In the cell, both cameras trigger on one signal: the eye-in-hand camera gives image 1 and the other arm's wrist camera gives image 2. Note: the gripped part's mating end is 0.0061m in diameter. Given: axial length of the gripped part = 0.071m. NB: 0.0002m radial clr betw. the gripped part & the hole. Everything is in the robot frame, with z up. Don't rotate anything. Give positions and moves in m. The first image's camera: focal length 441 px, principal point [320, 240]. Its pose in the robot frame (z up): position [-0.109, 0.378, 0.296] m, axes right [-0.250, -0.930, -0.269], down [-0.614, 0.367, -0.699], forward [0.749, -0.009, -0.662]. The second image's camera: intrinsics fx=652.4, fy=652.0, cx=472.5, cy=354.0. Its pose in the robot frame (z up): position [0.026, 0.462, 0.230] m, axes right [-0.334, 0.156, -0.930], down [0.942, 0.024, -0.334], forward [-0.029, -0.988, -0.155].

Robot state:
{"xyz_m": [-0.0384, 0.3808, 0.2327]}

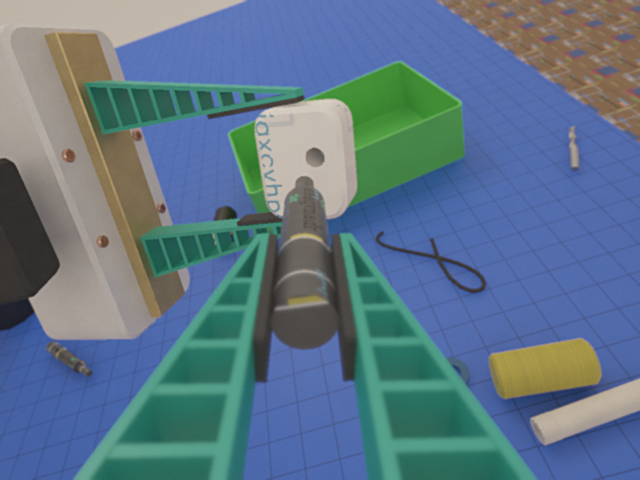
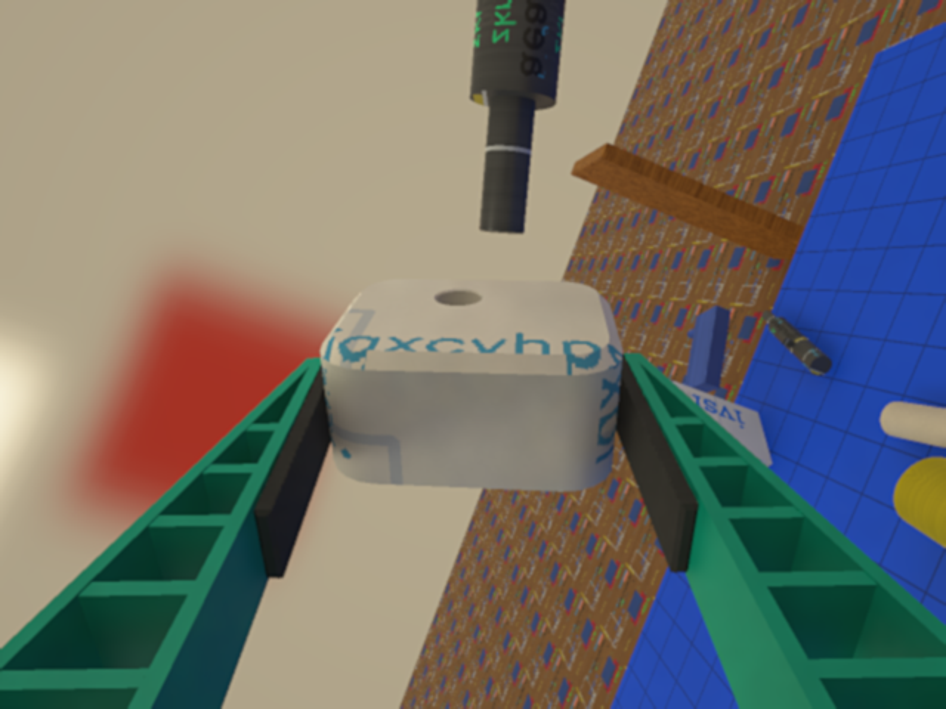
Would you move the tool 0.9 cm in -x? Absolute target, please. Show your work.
Now at [-0.0384, 0.3808, 0.2327]
Move by [-0.0090, 0.0000, 0.0000]
x: -0.0384 - 0.0090 = -0.0474
y: 0.3808 + 0.0000 = 0.3808
z: 0.2327 + 0.0000 = 0.2327
So: [-0.0474, 0.3808, 0.2327]
